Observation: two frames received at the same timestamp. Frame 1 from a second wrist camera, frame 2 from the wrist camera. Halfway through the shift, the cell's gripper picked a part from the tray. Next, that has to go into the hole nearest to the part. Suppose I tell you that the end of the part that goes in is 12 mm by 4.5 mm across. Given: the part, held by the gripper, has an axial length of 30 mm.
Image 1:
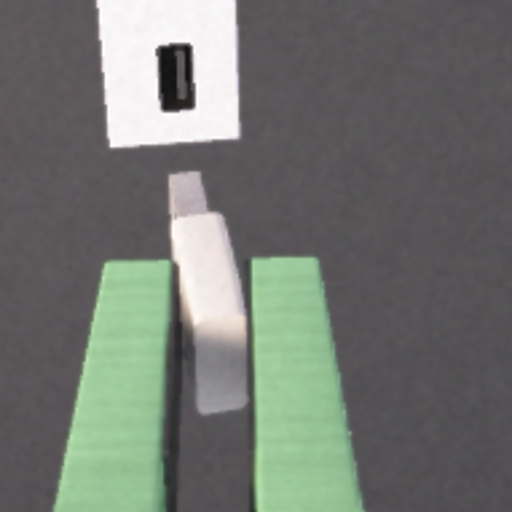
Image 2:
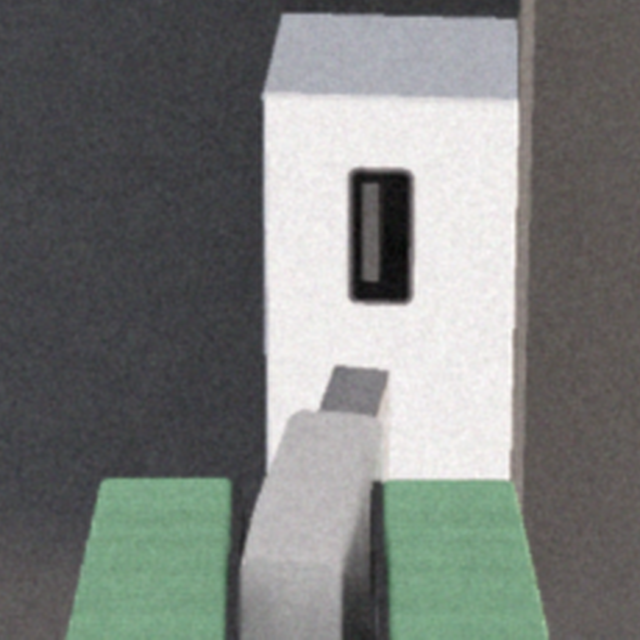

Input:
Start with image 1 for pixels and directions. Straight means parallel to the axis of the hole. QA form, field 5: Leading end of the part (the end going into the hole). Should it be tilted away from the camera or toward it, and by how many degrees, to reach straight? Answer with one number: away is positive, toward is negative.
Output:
2°
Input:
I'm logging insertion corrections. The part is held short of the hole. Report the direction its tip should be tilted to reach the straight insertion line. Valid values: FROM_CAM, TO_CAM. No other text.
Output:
FROM_CAM
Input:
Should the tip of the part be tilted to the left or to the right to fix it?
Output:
The tip should be tilted to the right.
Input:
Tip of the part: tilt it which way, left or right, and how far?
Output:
5° to the right
